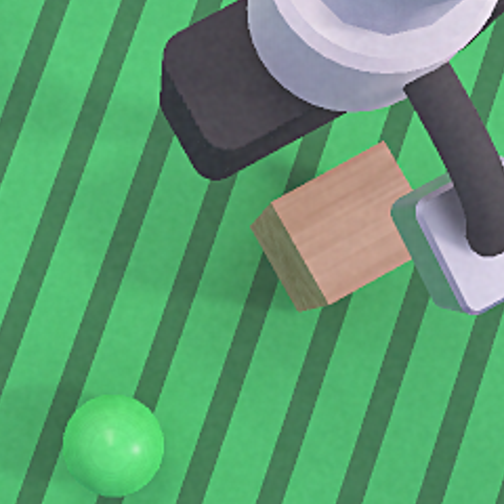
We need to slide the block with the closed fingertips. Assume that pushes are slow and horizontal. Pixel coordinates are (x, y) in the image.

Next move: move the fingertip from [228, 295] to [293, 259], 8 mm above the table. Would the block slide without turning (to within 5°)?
Yes
